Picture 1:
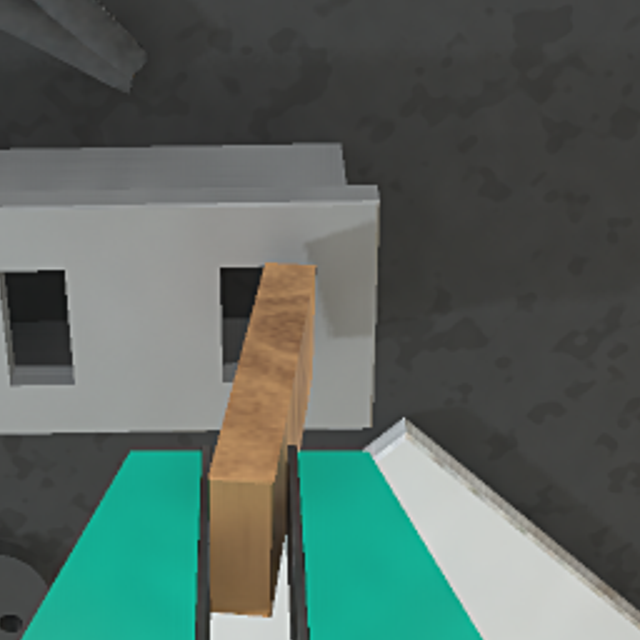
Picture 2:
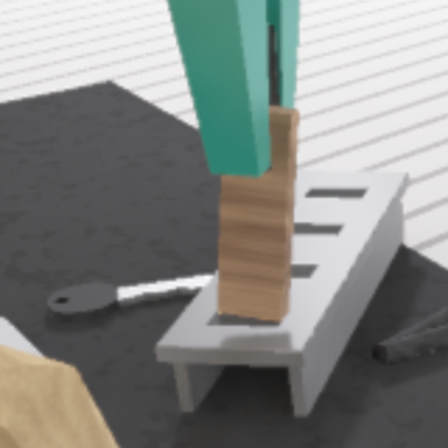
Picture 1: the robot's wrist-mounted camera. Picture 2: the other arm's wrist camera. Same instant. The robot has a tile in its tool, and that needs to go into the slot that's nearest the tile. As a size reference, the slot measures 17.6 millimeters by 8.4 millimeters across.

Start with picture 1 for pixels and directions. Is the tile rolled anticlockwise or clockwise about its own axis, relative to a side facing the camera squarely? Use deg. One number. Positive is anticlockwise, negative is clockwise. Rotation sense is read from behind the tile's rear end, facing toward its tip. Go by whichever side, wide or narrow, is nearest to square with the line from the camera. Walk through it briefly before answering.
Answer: Across its tip, its midline runs from (264, 317) to (314, 321)
Square to the camera, that would run from (265, 314) to (313, 324)
So it's rolled about 10° anticlockwise
Final answer: 10
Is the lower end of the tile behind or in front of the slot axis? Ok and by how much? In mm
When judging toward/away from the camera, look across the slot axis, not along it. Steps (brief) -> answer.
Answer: Picture 1: tip at (289, 319), slot at (254, 325)
Picture 2: tip at (253, 313), slot at (247, 318)
Let g be the gap along the axis, d the offset away from picture 1's camera, and s the offset to the right in picture 1
s ≈ 4.5 mm
In picture 1 it looks -0.7 mm out along the axis: 0.56 g + 0.83 d - 0.02 s = -0.7
In picture 2 it looks 1.0 mm out along the axis: 0.9 g + 0.15 d - 0.4 s = 1.0
Solving: g = 3.6 mm, d = -3.2 mm
Final answer: In front, 3.2 mm
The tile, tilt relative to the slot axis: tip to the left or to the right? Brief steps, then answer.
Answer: Tip at (289, 319)
30 mm back along its center line: (262, 444)
If it were straight, that would be at (298, 474)
The difference has a component of 34.3 px to the left
At about 9.39 px/mm, that's 34.3 / 9.39 = 3.7 mm
Its rear end leans asin(3.7 / 30) = 7° that way, so its tip points to the right
Final answer: Right
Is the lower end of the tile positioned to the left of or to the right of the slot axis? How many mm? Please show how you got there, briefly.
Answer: Tip at (289, 319), slot at (254, 325)
Gap along the axis ≈ 3.6 mm
Pushed straight in, it lands at (288, 303)
Its miss has a component of 35.2 px to the right
Scale that way ≈ 7.89 px/mm
Offset = 35.2 / 7.89 = 4.5 mm
Final answer: Right, 4.5 mm
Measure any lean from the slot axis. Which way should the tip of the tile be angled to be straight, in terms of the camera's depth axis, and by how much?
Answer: Toward the camera, 8°
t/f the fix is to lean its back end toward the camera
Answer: false
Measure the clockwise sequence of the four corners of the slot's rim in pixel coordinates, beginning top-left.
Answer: (219, 267), (287, 266), (287, 381), (222, 382)
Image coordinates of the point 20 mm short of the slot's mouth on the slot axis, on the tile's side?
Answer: (256, 421)
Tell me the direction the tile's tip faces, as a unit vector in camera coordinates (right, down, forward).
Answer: [0.13, -0.39, 0.91]
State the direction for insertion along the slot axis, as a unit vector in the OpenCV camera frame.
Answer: [0.00, -0.50, 0.87]
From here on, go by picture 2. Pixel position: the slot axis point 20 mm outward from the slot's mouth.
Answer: (236, 241)
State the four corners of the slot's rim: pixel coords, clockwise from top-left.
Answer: (217, 309), (288, 311), (278, 327), (205, 324)
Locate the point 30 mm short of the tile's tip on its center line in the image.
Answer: (258, 190)
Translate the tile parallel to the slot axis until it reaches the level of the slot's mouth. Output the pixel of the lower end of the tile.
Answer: (255, 326)
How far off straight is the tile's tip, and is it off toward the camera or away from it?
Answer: 4°, toward the camera
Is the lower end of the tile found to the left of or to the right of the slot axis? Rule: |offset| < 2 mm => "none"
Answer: none
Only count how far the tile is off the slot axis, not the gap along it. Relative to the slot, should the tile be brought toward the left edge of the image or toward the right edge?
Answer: It should be brought toward the left edge.
